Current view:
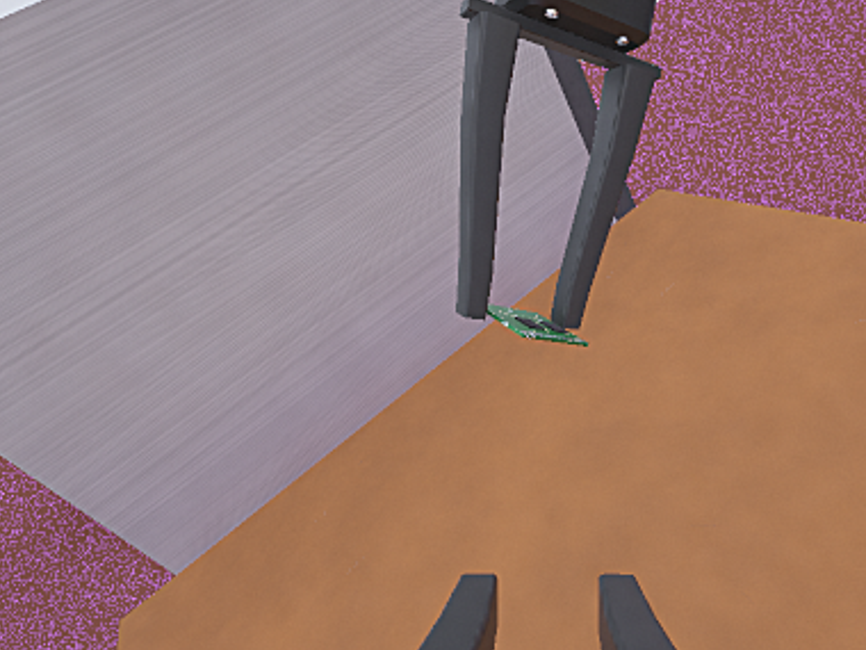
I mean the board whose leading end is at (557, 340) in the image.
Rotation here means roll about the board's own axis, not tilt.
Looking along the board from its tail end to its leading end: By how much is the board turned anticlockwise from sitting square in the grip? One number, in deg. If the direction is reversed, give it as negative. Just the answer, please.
5
